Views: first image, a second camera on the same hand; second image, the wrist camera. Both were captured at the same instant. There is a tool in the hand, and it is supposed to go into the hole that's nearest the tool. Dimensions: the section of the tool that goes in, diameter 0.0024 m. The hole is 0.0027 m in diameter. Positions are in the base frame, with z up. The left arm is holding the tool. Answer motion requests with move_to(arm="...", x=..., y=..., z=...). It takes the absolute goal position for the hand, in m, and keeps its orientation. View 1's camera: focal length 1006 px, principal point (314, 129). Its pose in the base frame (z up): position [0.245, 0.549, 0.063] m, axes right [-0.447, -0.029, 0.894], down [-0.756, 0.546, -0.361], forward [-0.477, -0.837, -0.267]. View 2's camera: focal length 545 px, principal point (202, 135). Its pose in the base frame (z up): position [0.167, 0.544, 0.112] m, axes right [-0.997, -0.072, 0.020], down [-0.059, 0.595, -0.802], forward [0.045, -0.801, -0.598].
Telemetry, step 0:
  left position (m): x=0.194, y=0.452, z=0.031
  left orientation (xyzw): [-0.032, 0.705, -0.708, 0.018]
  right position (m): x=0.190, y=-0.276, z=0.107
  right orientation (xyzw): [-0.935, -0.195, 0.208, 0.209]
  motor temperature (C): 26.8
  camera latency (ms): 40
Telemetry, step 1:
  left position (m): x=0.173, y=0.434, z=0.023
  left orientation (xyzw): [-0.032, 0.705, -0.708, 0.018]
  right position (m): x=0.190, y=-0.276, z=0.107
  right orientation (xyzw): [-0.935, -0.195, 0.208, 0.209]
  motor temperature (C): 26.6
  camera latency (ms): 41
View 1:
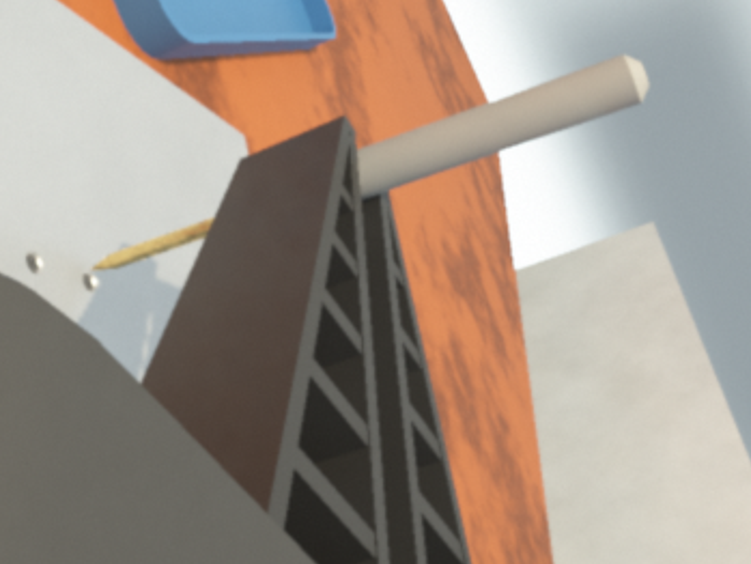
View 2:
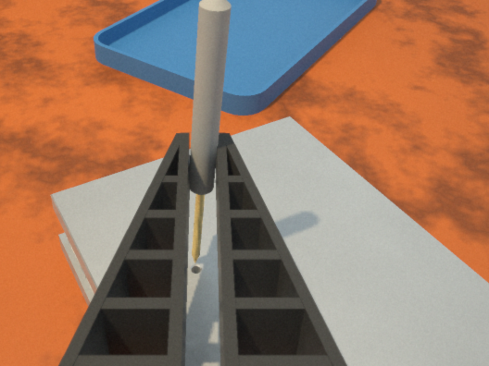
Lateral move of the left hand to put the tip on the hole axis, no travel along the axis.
move_to(arm="left", x=0.173, y=0.436, z=0.023)
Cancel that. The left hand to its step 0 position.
move_to(arm="left", x=0.194, y=0.452, z=0.031)
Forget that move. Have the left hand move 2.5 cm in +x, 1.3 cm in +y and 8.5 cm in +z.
move_to(arm="left", x=0.198, y=0.447, z=0.108)
